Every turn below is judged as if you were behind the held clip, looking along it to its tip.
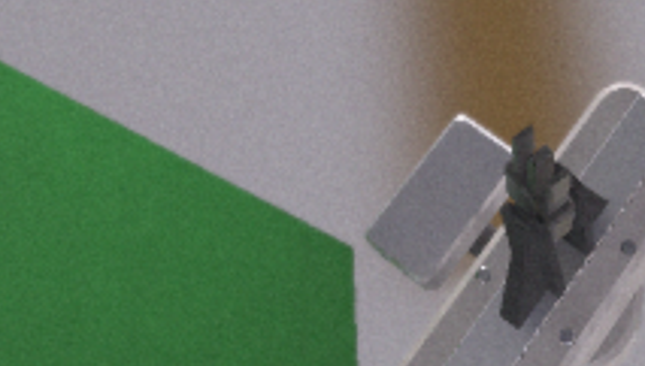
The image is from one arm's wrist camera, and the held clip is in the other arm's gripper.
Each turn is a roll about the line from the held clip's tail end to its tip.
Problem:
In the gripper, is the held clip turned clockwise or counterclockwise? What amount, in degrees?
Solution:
counterclockwise, 15.5 deg
